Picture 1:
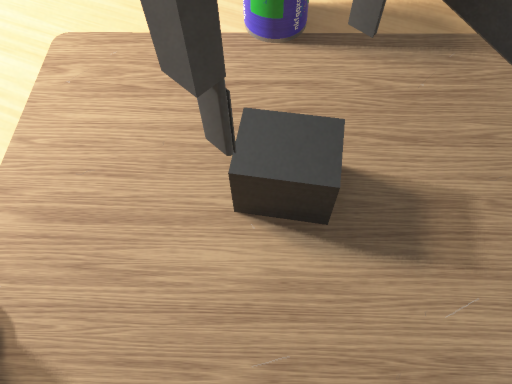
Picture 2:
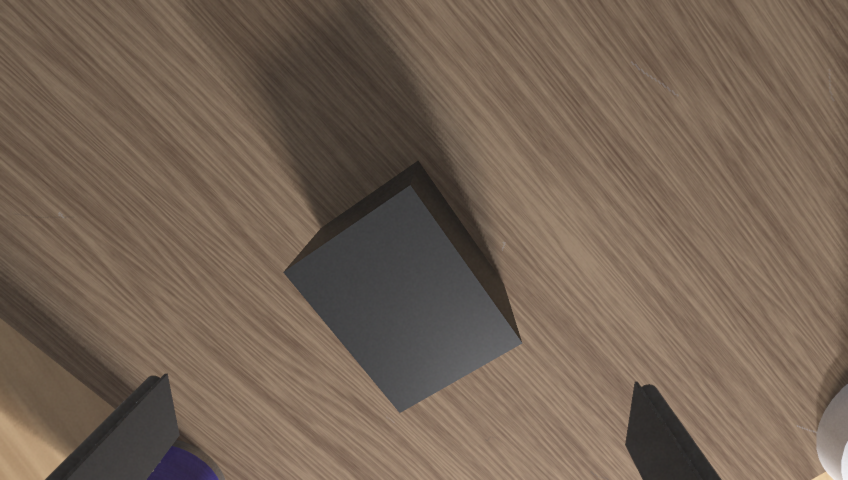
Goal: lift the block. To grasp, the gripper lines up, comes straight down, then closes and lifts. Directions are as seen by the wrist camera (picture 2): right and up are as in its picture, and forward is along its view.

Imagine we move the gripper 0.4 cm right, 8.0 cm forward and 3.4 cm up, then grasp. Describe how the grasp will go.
It's held firmly, and lifts cleanly.
